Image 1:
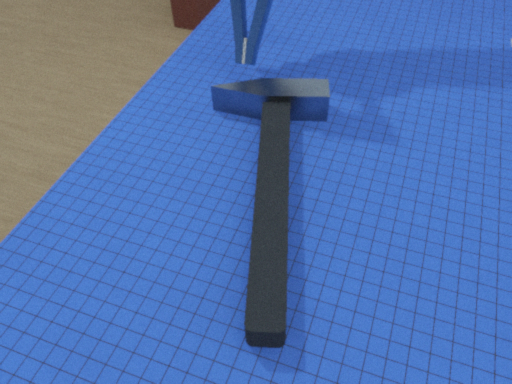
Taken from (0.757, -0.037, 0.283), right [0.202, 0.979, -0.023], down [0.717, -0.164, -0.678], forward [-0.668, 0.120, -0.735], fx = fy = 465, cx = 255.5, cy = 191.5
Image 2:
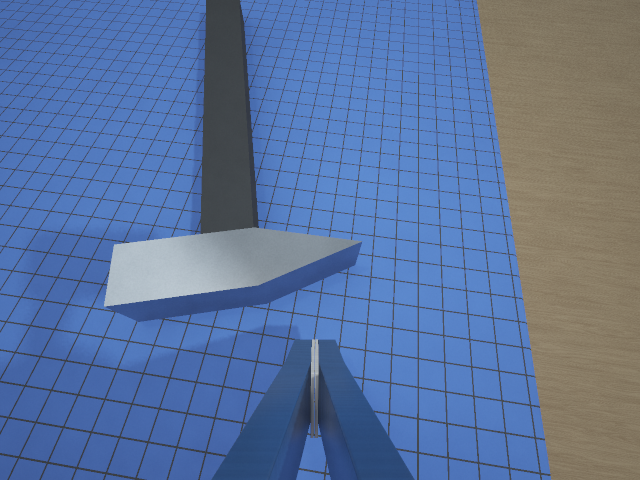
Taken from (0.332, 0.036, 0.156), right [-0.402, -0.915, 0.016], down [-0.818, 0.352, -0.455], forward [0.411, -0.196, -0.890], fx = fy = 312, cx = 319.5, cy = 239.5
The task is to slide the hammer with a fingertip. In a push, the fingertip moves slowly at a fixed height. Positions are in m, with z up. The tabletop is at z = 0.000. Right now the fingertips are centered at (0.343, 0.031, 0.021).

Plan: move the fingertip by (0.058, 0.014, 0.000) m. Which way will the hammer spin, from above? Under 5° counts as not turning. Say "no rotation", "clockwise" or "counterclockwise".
no rotation

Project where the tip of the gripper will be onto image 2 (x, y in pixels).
(239, 258)

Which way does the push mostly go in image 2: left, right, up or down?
up

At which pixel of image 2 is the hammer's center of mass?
(224, 244)
